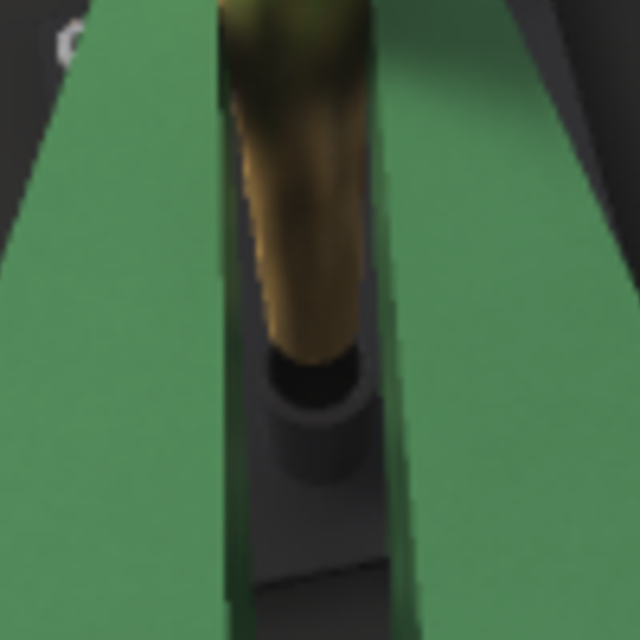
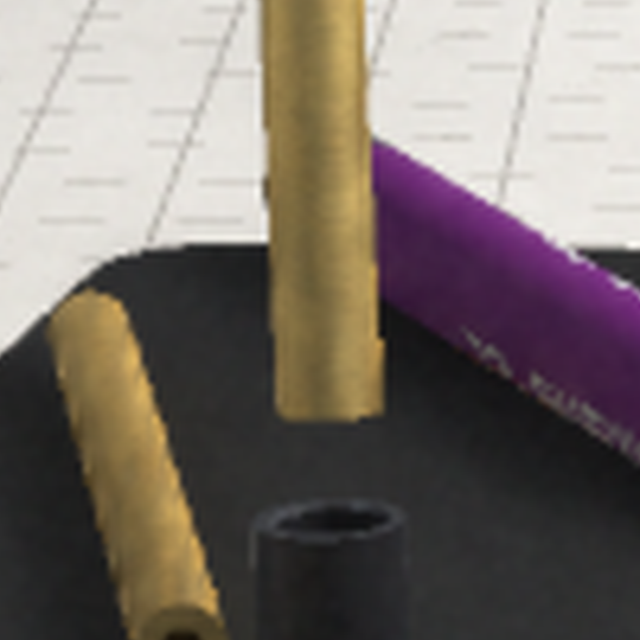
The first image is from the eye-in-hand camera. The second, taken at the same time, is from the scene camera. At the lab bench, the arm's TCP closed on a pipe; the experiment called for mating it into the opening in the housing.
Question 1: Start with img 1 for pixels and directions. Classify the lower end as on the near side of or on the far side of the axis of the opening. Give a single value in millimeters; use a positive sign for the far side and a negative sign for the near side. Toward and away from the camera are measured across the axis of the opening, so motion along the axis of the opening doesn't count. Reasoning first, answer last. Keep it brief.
Img 1: lower end at (312, 319), opening at (316, 363)
Img 2: lower end at (329, 409), opening at (329, 519)
Let g be the gap along the axis, d the offset away from img 1's camera, and s the offset to the right in img 1
s ≈ -0.1 mm
In img 1 it looks 4.0 mm out along the axis: 0.26 g + 0.97 d = 4.0
In img 2 it looks 8.6 mm out along the axis: 0.97 g - 0.26 d - 0.04 s = 8.6
Solving: g = 9.3 mm, d = 1.6 mm
Answer: 1.6

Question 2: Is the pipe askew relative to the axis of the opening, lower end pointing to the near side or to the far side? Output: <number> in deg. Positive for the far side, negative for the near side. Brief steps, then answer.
If it were straight, the pipe would be seen about 16° from end-on
It's seen about 13° from end-on
Its tail end leans 16 - 13 = 3° to the near side, so its lower end points to the far side
Answer: 3
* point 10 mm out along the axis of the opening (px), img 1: (315, 335)
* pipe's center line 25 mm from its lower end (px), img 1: (308, 245)
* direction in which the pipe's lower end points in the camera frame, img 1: [0.05, 0.36, 0.93]
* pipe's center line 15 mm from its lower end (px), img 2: (321, 221)
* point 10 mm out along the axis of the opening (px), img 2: (324, 396)
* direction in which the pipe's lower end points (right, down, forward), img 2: [0.05, 0.99, 0.16]
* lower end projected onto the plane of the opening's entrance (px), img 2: (334, 524)
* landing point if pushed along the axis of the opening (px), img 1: (314, 346)

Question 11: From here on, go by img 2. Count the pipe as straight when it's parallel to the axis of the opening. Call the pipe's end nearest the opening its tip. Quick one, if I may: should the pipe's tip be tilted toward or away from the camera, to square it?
Away

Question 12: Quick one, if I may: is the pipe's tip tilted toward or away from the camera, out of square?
Toward
